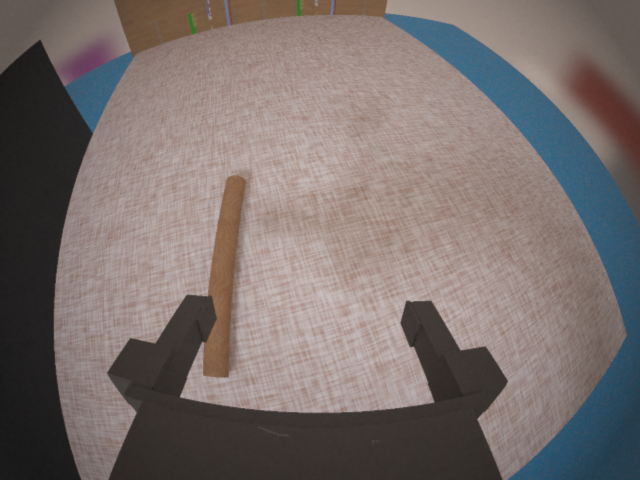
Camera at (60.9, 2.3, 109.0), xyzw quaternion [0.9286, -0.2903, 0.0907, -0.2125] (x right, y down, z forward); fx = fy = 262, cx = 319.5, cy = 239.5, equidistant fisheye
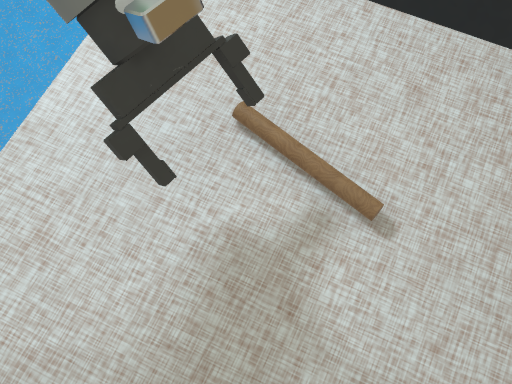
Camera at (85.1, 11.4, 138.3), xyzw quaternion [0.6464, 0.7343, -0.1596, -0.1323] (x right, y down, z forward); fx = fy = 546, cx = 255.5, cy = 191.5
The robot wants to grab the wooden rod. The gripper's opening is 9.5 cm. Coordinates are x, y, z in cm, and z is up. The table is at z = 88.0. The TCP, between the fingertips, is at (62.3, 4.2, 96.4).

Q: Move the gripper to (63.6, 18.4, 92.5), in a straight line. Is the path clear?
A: Yes.

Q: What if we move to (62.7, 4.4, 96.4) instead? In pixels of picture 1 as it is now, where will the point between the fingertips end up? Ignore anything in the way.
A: (312, 305)

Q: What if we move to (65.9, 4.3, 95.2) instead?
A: (360, 280)
